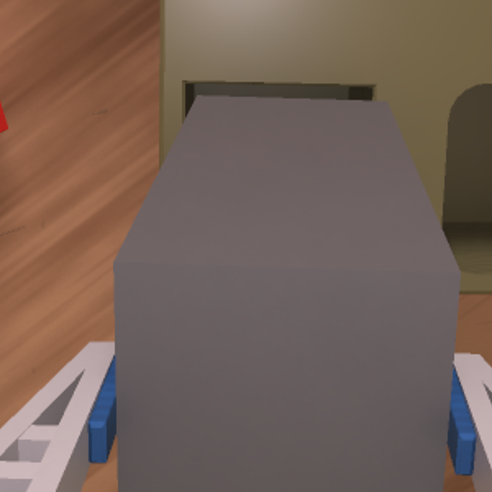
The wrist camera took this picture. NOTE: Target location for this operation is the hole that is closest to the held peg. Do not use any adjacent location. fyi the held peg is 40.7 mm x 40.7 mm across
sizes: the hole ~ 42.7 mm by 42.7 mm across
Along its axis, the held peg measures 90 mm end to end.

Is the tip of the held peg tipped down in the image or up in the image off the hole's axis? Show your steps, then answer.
Tip at (289, 188)
50 mm back along its center line: (286, 284)
If it were straight, that would be at (306, 264)
The difference has a component of 20.4 px down in the image
At about 5.78 px/mm, that's 20.4 / 5.78 = 3.5 mm
Its rear end leans asin(3.5 / 50) = 4° that way, so its tip points up in the image
So: up

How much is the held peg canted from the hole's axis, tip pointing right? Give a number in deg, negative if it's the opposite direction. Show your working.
Tip at (289, 188)
50 mm back along its center line: (286, 284)
If it were straight, that would be at (306, 264)
The difference has a component of 19.8 px left
At about 6.04 px/mm, that's 19.8 / 6.04 = 3.3 mm
Its rear end leans asin(3.3 / 50) = 4° that way, so its tip points right
So: 4
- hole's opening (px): (277, 177)
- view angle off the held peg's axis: 18 degrees

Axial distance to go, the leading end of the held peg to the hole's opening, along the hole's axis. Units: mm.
Unclear when looking along the axis: roughly 0 to 21 mm. A side view would settle it.
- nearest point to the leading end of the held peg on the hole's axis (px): (279, 189)
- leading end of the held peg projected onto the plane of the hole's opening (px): (286, 177)
